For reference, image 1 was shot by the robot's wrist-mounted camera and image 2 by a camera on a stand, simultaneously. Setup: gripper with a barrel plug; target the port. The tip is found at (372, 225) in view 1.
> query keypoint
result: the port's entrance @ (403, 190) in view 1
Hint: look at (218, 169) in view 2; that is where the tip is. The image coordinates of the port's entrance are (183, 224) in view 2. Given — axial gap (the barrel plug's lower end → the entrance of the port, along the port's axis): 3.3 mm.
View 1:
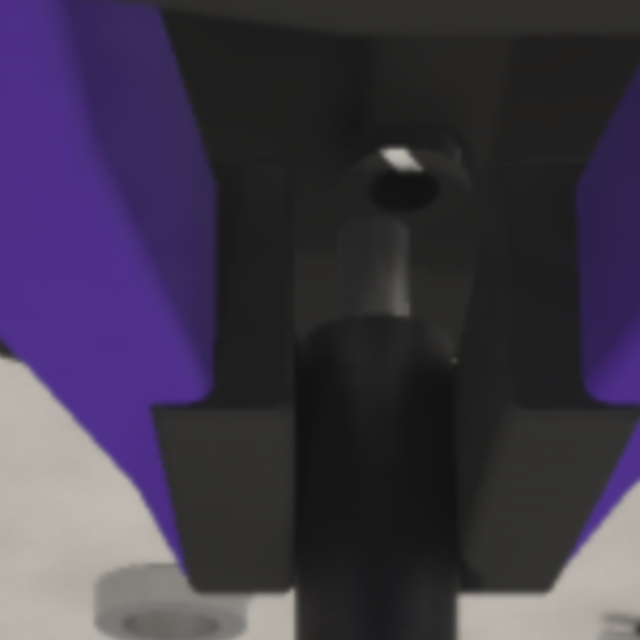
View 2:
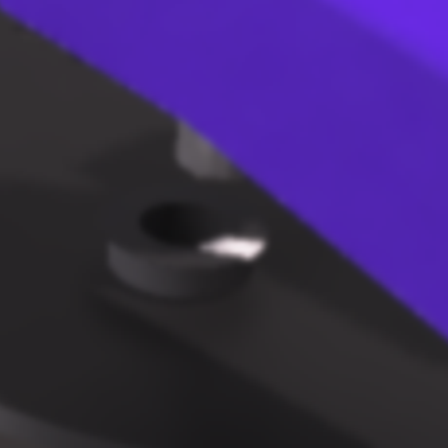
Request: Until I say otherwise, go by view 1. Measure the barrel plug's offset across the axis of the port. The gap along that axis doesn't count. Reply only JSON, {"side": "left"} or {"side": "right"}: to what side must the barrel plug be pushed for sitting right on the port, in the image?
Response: {"side": "right"}
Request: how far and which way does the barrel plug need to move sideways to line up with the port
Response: 2 mm right
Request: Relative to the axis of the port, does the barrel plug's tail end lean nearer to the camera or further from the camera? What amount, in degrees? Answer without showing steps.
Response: 0 degrees
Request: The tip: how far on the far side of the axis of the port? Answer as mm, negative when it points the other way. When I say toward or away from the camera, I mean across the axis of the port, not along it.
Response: -1
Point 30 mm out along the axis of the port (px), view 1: (408, 548)
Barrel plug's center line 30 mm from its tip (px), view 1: (376, 588)
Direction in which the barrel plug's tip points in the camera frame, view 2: [-0.08, 0.95, 0.31]
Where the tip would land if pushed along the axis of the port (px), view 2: (214, 214)
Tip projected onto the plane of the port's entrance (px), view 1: (372, 187)
